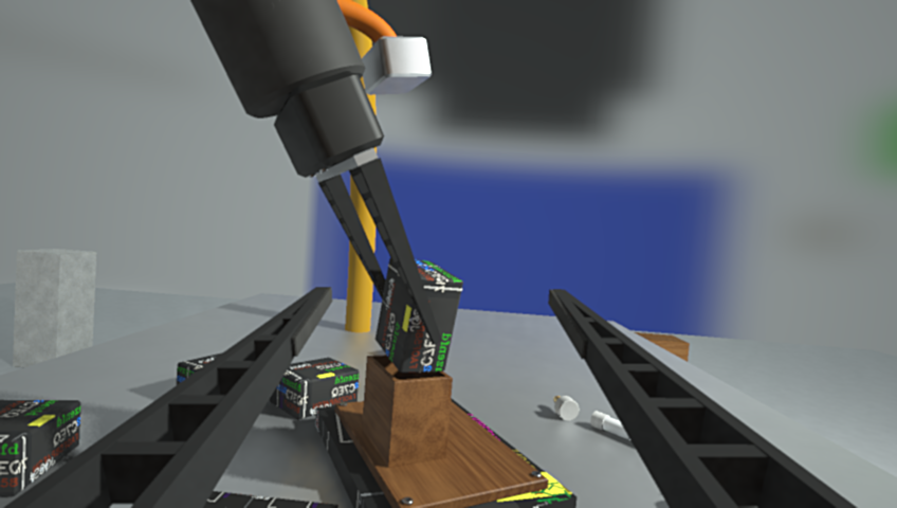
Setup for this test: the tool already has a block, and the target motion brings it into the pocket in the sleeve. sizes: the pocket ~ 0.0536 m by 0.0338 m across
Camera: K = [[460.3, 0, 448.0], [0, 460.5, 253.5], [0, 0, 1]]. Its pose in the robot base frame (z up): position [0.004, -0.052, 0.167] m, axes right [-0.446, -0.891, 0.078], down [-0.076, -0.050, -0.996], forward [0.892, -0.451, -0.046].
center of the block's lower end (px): (408, 355)
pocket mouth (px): (407, 365)
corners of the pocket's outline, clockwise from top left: (371, 356), (415, 354), (446, 376), (397, 380)
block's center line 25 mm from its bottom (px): (414, 320)
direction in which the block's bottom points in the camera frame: [-0.19, 0.97, 0.16]
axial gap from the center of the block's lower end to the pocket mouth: 7.5 mm
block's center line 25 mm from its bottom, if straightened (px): (410, 318)
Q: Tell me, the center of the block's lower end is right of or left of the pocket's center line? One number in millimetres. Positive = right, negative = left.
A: 0.0
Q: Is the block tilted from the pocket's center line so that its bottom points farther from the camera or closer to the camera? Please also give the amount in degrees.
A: 7 deg farther
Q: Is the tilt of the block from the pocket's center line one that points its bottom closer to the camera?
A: no
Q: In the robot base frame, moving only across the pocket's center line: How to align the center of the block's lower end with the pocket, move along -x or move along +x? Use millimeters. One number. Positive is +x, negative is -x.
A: 0.0
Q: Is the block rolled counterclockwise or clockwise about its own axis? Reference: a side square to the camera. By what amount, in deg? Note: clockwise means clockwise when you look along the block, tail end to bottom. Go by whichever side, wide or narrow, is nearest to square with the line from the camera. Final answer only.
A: 25 deg counterclockwise
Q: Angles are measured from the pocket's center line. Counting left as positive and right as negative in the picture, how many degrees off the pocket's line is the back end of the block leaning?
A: -6°
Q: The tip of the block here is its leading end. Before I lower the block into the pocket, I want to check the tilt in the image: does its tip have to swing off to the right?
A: Yes
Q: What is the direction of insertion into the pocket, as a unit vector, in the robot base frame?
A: [0.00, 0.00, -1.00]
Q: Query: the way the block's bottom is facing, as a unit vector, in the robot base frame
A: [0.15, 0.05, -0.99]
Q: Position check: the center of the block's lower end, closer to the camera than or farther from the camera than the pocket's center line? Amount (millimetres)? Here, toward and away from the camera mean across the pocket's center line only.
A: Hard to tell from this view: somewhere between 3.0 mm closer and 8.0 mm farther. A closer look or another angle would help.
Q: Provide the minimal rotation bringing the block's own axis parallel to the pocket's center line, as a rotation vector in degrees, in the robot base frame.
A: [-3, 9, 0]
